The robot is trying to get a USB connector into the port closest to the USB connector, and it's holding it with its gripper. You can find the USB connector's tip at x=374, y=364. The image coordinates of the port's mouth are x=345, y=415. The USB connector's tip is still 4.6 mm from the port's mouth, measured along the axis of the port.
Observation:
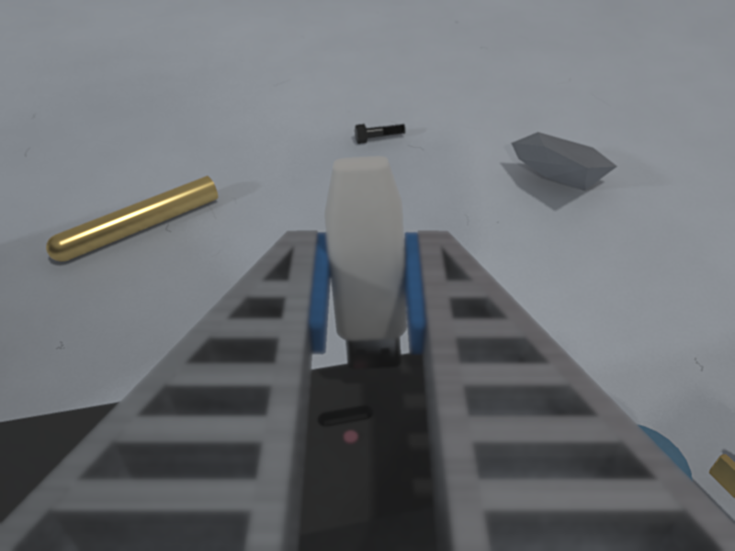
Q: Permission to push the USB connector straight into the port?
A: No. Swing the USB connector's rear end 2.0° to the right and 10.0° toward the viewer, pivoting on its tip. Turn it 12.2° anticlockwise, as seen from its rear end. Shift the USB connector 4.7 mm to the left and 6.0 mm toward the viewer. Then guide it straight in.
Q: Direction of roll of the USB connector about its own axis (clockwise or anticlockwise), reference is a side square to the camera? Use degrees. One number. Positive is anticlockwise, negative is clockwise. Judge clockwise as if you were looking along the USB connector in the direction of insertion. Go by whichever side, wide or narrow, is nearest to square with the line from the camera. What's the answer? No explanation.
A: -2.2
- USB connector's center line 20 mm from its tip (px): x=366, y=247
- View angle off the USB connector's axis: 54.0°
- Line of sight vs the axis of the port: 39.6°
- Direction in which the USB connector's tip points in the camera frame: [0.06, 0.88, 0.47]
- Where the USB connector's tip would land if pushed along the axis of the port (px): x=374, y=384
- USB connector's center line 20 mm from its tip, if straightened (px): x=372, y=259
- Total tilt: 10.2°
